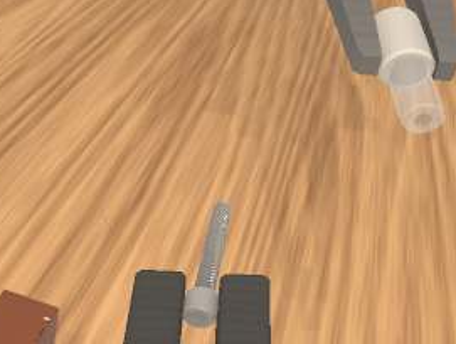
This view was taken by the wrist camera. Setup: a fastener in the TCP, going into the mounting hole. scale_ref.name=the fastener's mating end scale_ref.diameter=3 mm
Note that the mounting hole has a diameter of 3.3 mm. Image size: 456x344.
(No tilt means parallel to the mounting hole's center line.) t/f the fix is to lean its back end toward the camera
false
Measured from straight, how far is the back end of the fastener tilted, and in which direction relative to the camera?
8°, toward the camera
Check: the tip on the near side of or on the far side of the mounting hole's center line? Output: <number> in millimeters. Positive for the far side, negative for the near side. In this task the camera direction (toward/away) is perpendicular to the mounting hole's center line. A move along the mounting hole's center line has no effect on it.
1.9
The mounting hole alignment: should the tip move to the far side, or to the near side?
Near side
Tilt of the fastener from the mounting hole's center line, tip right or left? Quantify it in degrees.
Right, 8°
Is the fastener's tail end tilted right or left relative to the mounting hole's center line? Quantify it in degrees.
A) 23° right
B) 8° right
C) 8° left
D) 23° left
C
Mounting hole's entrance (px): (423, 120)
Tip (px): (222, 207)
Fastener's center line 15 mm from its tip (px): (202, 300)
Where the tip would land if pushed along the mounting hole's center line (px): (223, 153)
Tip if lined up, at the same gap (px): (440, 172)
